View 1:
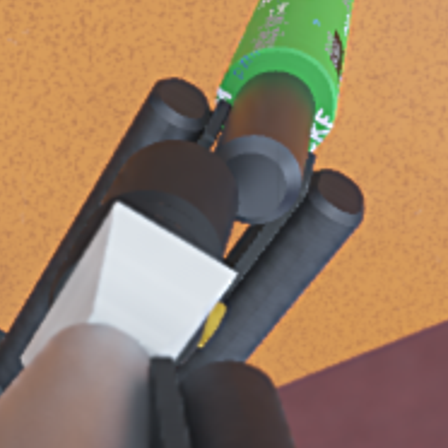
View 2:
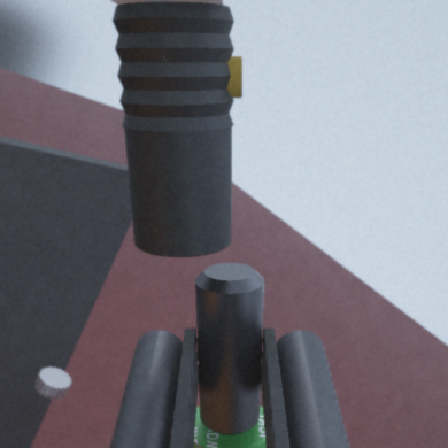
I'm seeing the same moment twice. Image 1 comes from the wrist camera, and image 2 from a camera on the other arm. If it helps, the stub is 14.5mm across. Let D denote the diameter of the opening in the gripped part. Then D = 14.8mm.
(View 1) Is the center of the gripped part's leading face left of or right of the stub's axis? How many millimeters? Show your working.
Leading end at (175, 199), stub at (250, 185)
Gap along the axis ≈ 7.7 mm
Pushed straight on, it lands at (184, 180)
Its miss has a component of 64.4 px left
Scale that way ≈ 6.58 px/mm
Offset = 64.4 / 6.58 = 9.8 mm
So: Left, 9.8 mm
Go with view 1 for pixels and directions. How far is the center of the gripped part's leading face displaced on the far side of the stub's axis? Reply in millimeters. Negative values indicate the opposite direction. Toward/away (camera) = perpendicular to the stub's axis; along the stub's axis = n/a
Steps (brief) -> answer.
View 1: leading end at (175, 199), stub at (250, 185)
View 2: leading end at (183, 242), stub at (229, 271)
Let g be the gap along the axis, d the offset away from view 1's camera, and s the offset to the right in view 1
s ≈ -9.8 mm
In view 1 it looks 4.7 mm out along the axis: 0.37 g + 0.92 d + 0.07 s = 4.7
In view 2 it looks 5.6 mm out along the axis: 0.94 g - 0.34 d + 0.08 s = 5.6
Solving: g = 7.8 mm, d = 2.7 mm
So: 2.7
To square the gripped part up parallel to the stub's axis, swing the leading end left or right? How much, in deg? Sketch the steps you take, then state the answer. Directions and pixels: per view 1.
Leading end at (175, 199)
50 mm back along its center line: (101, 367)
If it were straight, that would be at (101, 367)
The difference has a component of 0.0 px right
At about 8.95 px/mm, that's 0.0 / 8.95 = 0.0 mm
Its rear end leans asin(0.0 / 50) = 0° that way
So: 0 degrees
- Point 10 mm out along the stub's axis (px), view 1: (243, 211)
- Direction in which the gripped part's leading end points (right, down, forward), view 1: [0.31, -0.50, 0.81]
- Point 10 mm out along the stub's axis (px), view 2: (229, 223)
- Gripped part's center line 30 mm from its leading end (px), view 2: (175, 66)
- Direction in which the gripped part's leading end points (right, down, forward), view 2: [0.00, 0.88, 0.48]
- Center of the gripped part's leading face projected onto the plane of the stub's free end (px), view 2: (185, 279)
